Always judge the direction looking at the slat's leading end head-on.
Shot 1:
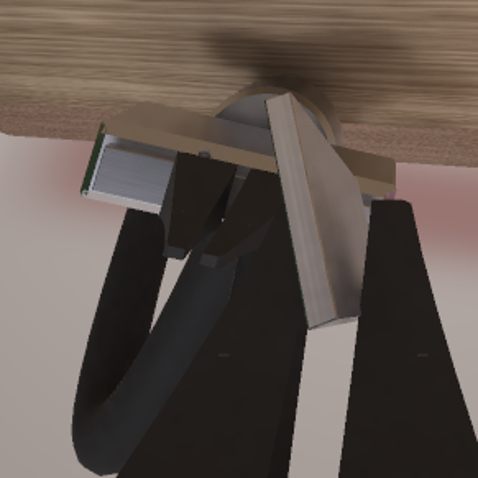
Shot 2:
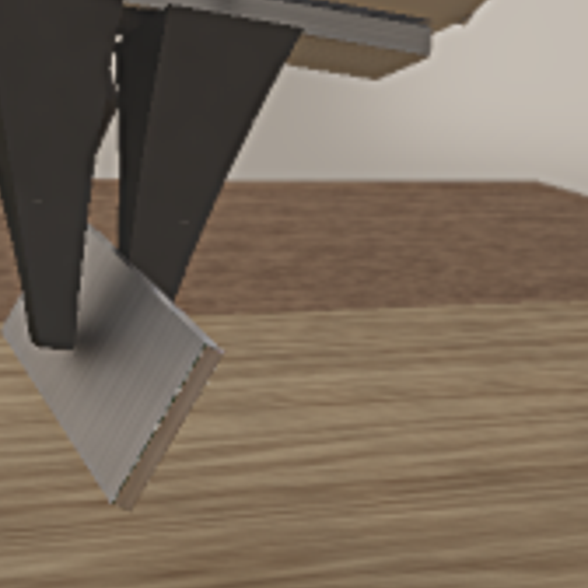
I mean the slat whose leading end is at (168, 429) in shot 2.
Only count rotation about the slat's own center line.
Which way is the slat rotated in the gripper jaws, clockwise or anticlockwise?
clockwise

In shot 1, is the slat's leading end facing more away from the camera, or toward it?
away

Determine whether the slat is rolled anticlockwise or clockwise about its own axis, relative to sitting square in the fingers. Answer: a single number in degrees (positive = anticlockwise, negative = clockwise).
-18.4
